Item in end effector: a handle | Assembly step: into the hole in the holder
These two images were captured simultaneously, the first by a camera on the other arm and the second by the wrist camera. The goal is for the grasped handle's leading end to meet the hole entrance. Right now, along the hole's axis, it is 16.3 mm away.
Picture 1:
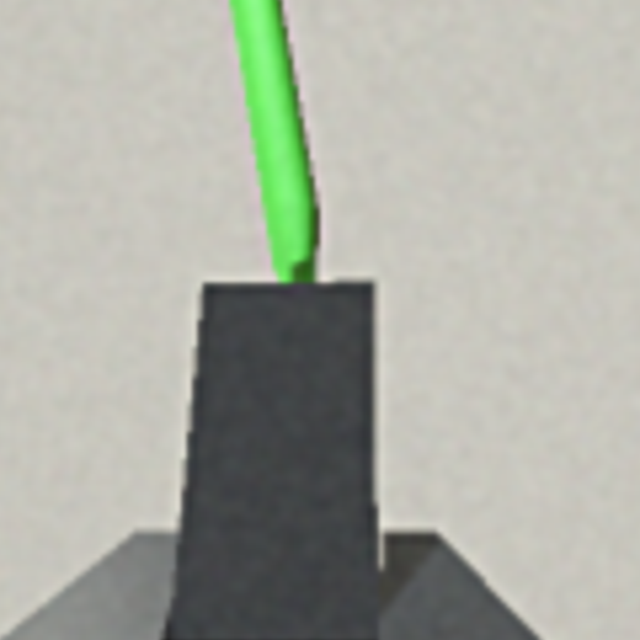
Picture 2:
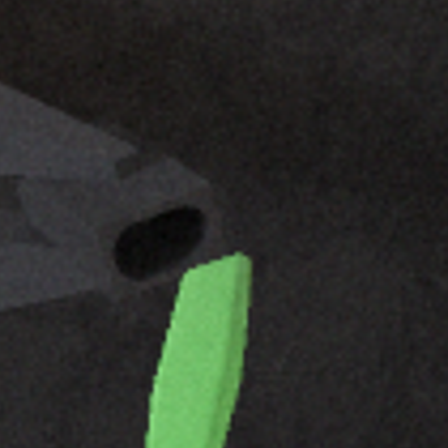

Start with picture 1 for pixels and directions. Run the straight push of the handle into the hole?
Not yet. Swing the handle's rear end 10° right and 19° farther from the camera, pivoting on its leading end. Turn it 2° clockwise, as seen from its rear end. Move the handle 2.7 mm closer to the camera. Then slide it straight in.
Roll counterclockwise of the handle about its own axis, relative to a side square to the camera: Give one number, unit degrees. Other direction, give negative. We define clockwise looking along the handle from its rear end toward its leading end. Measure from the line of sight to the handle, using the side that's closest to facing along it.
8
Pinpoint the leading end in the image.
(303, 281)
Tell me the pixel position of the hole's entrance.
(291, 381)
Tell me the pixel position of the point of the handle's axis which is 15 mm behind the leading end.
(277, 131)
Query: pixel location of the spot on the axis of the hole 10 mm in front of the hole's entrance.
(294, 300)
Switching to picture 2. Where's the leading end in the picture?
(218, 268)
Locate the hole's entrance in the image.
(163, 243)
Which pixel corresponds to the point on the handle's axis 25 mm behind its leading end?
(210, 311)
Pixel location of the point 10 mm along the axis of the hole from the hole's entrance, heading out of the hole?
(184, 260)
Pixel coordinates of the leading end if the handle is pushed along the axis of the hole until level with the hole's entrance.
(181, 239)
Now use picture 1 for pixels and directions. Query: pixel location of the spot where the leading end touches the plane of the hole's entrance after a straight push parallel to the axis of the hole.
(298, 411)
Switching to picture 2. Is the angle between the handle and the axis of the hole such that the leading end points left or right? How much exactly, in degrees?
21° right
